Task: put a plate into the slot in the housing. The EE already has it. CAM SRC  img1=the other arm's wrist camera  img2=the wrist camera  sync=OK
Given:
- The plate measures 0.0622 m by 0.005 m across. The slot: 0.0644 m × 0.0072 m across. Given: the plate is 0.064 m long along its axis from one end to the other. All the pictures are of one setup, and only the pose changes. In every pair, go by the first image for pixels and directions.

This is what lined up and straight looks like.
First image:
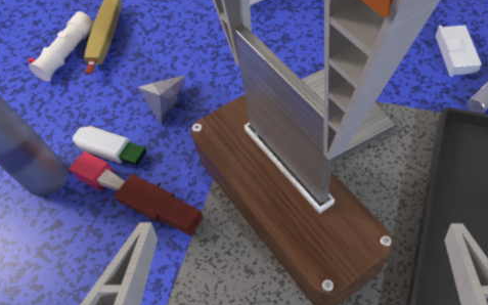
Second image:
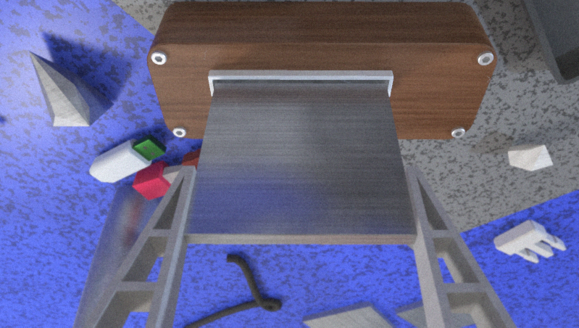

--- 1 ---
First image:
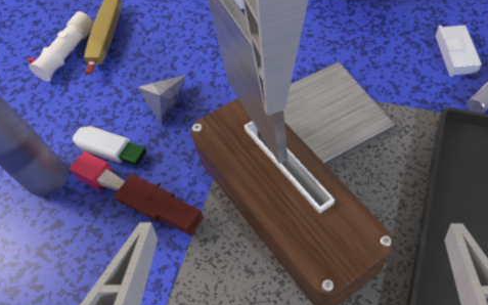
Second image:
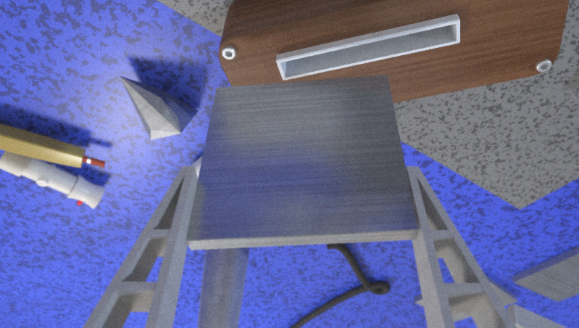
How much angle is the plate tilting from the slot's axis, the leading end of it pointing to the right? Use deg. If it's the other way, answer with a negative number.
1
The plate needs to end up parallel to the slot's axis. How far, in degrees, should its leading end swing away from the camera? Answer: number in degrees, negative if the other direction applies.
0
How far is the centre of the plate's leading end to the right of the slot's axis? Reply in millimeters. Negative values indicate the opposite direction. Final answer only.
-14
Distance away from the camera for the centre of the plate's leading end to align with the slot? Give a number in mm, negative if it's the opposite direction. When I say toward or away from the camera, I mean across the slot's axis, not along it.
-21
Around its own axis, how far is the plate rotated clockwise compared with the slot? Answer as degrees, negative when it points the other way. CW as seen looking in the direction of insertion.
9
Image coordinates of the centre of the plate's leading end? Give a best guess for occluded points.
(256,119)
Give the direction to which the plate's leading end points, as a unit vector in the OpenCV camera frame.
[0.03, 0.45, 0.89]
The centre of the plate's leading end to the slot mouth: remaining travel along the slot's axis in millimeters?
11 mm

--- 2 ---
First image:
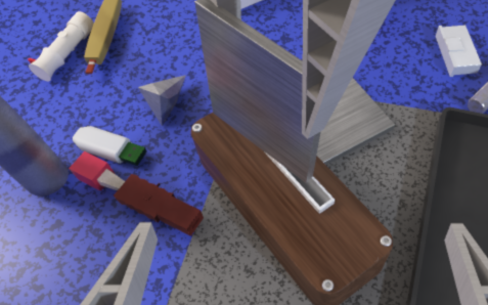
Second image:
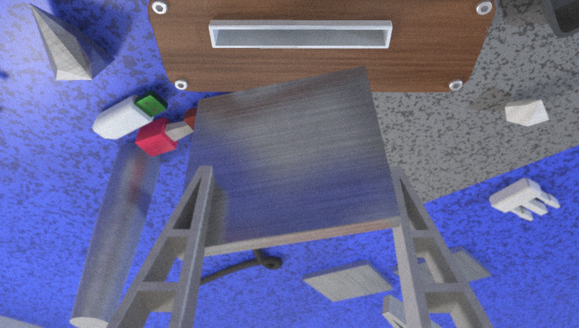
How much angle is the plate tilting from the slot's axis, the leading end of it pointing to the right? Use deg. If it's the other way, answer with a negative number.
-4
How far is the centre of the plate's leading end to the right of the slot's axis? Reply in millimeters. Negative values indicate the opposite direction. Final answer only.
-12
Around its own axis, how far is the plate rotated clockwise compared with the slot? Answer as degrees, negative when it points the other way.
-12
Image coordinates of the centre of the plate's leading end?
(261,143)
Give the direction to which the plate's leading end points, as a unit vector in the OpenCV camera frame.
[-0.07, 0.46, 0.89]
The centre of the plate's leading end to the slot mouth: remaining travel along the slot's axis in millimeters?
16 mm

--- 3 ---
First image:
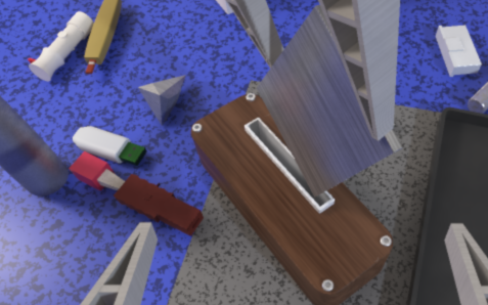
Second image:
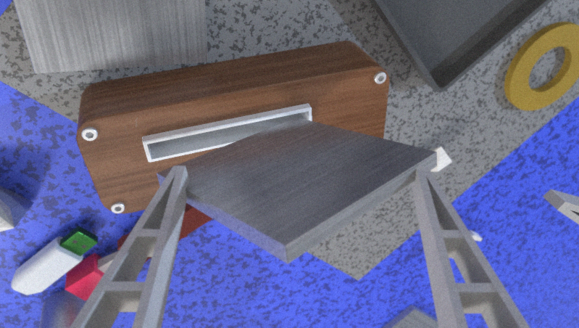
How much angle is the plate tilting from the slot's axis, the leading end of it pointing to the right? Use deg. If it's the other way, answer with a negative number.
-25
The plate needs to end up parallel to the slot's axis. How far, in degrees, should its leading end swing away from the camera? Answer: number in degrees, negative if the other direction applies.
-14
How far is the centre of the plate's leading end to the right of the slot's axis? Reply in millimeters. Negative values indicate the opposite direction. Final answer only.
2
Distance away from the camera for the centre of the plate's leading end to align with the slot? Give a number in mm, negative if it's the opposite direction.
-3
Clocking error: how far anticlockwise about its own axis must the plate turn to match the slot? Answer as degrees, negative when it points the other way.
3
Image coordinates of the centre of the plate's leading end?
(289,141)
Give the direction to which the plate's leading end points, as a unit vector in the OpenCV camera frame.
[-0.43, 0.23, 0.87]
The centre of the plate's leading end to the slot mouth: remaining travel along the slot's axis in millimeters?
13 mm
